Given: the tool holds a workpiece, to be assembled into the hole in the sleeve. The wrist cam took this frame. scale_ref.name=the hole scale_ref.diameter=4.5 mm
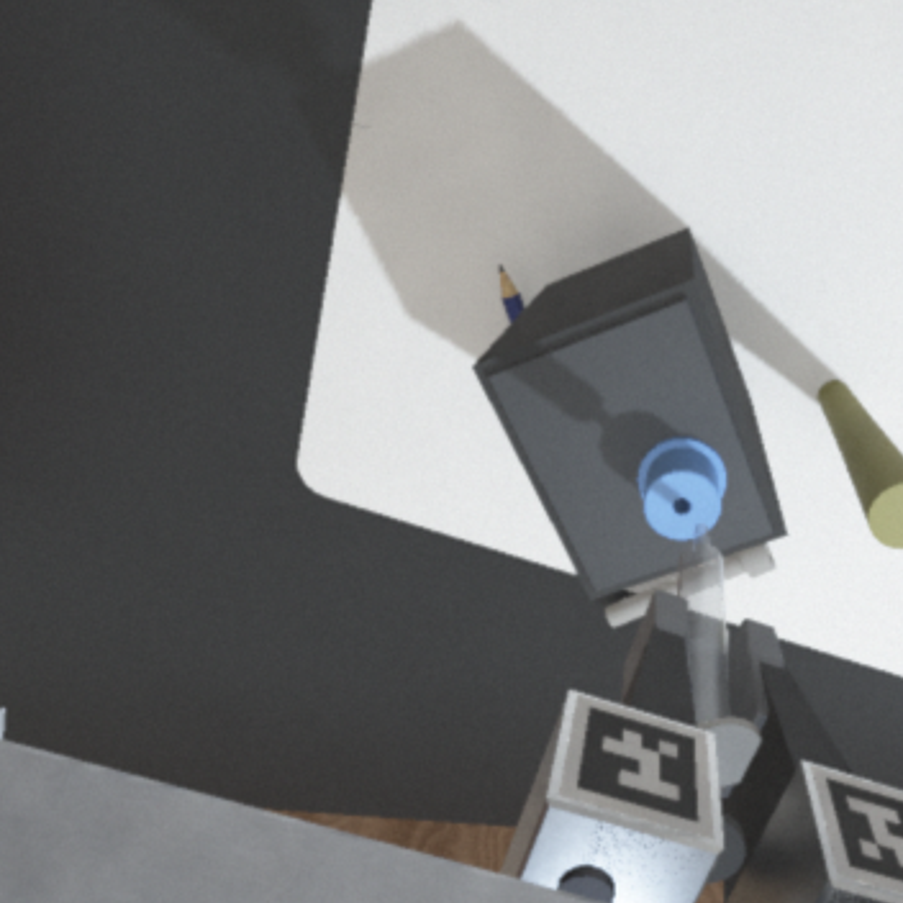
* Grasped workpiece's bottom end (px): (701, 528)
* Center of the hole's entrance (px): (682, 506)
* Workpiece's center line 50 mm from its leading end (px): (700, 655)
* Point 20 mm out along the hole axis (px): (682, 548)
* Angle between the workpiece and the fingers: 3 degrees
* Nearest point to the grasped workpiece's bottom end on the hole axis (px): (682, 517)
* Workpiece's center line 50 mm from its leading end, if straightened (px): (708, 666)
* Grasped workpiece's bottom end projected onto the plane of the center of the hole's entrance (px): (700, 517)

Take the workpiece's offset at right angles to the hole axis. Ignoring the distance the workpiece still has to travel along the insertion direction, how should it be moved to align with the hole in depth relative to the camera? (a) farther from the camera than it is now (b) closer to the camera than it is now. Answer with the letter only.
b

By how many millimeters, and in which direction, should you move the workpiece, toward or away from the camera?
3 mm toward the camera

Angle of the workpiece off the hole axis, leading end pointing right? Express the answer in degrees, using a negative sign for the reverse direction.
2

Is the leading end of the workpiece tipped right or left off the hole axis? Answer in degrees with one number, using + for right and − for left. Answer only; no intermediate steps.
2

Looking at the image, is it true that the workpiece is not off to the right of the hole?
No

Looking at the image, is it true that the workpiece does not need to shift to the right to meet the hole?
Yes

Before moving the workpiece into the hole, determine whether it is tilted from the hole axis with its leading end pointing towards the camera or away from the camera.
Away
